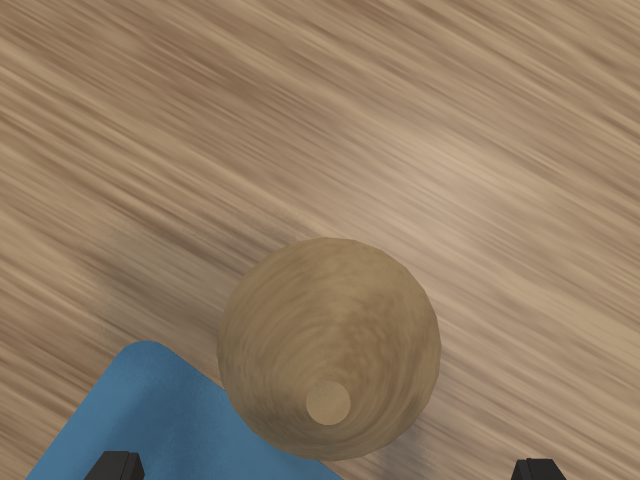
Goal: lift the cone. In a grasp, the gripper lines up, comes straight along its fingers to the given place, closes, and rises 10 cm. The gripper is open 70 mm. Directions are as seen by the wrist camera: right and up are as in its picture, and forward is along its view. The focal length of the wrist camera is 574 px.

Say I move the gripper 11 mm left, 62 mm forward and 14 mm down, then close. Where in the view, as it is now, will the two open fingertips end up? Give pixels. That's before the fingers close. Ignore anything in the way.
[168, 429] and [404, 433]

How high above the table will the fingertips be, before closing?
21 mm

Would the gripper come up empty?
Yes.

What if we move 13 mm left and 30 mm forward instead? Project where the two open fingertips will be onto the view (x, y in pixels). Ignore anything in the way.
[127, 414] and [418, 419]
